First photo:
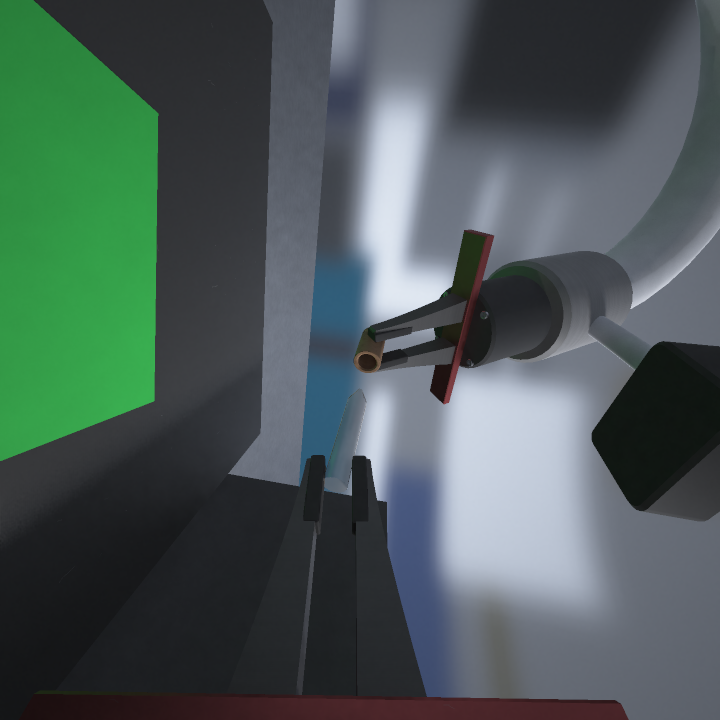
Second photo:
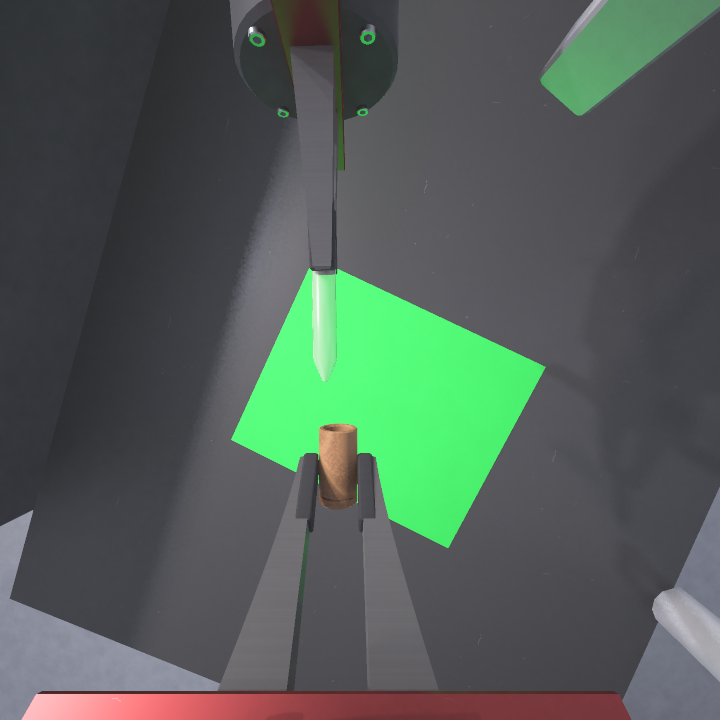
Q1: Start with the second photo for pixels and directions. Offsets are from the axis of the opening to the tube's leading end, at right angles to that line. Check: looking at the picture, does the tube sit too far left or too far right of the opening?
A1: Too far left

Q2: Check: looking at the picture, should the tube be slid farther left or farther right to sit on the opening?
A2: Farther right

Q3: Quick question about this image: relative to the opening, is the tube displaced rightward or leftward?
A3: It's displaced leftward.
